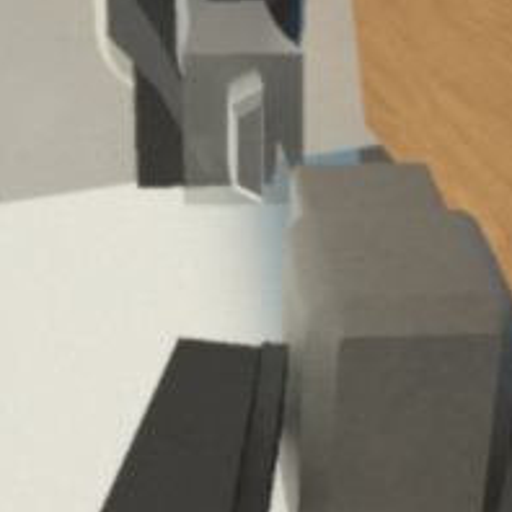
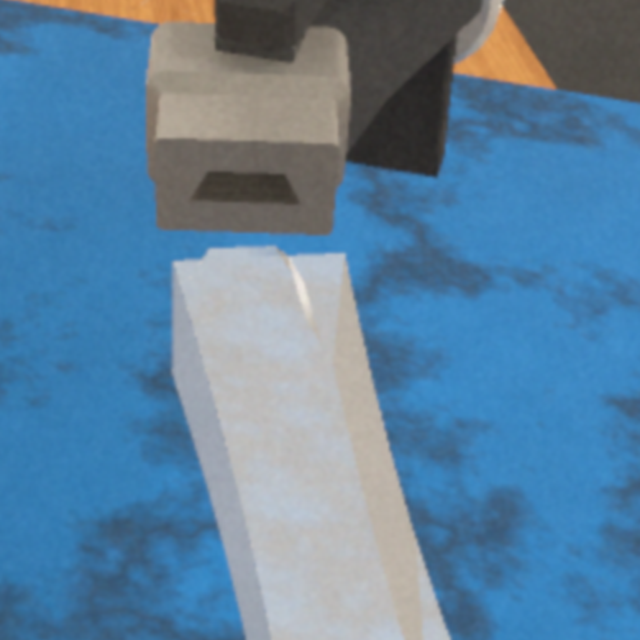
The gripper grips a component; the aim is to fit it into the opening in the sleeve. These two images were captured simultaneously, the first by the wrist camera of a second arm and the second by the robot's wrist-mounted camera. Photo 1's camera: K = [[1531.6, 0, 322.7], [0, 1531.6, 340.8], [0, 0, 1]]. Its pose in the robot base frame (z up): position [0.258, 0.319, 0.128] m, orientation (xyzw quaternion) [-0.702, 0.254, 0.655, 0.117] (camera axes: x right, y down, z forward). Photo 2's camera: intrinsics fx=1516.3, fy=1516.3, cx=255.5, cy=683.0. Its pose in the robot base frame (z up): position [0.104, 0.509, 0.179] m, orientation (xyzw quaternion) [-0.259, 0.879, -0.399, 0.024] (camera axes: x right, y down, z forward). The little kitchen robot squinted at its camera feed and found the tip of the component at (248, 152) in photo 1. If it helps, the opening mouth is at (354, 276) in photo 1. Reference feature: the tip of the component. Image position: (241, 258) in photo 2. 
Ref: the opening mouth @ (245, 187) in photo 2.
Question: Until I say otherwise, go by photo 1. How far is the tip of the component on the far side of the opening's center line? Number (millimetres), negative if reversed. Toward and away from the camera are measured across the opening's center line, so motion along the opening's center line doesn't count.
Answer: -2

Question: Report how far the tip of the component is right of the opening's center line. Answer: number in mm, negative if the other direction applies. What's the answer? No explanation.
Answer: -6

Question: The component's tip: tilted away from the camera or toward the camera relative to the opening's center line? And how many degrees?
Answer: Toward, 9 degrees

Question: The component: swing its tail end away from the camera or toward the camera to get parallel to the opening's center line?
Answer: Toward
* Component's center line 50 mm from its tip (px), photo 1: (225, 49)
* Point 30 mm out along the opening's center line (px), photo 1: (307, 122)
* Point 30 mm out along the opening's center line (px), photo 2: (242, 366)
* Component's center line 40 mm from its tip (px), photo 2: (327, 586)
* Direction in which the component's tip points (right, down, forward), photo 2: [-0.16, -0.75, 0.65]
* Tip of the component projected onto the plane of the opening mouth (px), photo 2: (244, 130)
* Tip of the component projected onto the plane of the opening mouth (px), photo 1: (273, 274)

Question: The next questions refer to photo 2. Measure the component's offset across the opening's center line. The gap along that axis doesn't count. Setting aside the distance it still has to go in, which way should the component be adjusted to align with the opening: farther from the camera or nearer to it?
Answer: Farther
